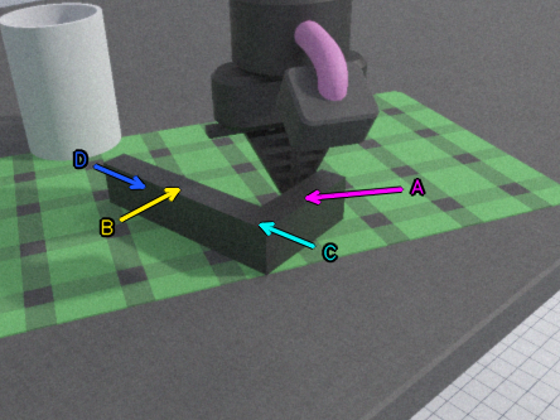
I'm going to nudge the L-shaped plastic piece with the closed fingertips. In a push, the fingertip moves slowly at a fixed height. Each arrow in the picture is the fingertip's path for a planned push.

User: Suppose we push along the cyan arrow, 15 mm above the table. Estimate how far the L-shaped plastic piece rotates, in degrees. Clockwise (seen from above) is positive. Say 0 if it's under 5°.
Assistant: 0
